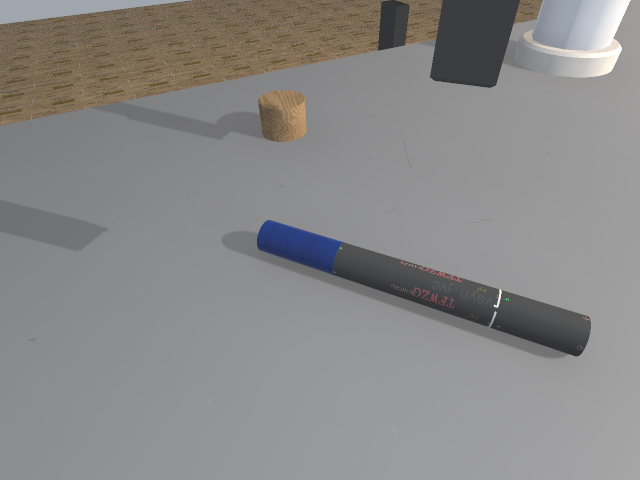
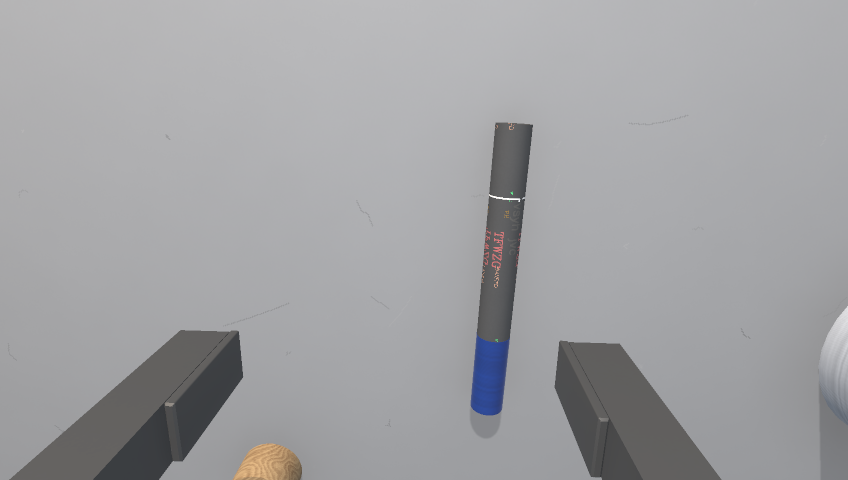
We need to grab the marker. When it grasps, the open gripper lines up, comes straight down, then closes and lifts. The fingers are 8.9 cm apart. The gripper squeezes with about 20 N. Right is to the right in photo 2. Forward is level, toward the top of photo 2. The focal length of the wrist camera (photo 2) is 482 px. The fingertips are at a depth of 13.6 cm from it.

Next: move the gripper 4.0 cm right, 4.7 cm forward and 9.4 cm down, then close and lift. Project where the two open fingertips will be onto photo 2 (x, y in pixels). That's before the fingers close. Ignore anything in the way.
(402, 153) and (605, 157)

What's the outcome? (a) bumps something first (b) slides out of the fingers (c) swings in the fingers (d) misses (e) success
e
